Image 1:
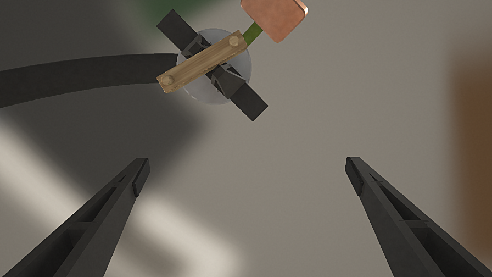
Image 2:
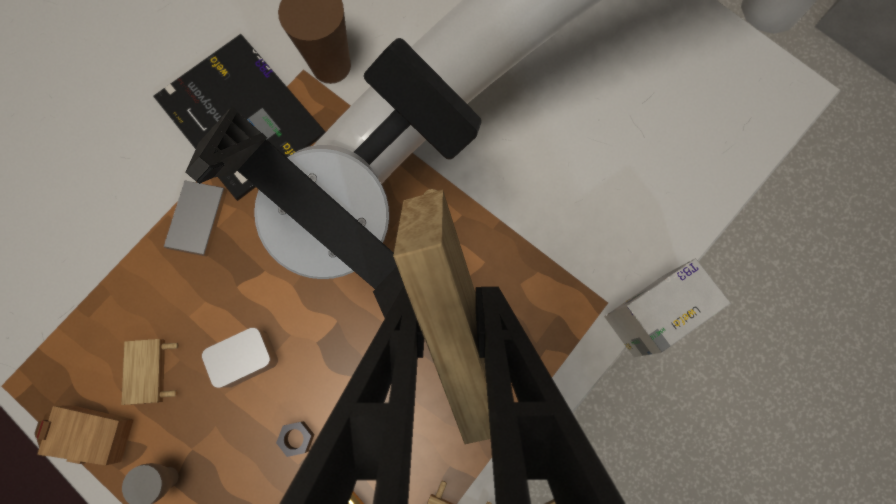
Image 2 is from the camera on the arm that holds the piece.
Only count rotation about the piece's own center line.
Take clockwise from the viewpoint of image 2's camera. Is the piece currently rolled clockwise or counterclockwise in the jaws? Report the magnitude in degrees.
16° counterclockwise
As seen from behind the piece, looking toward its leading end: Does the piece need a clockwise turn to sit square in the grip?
Yes
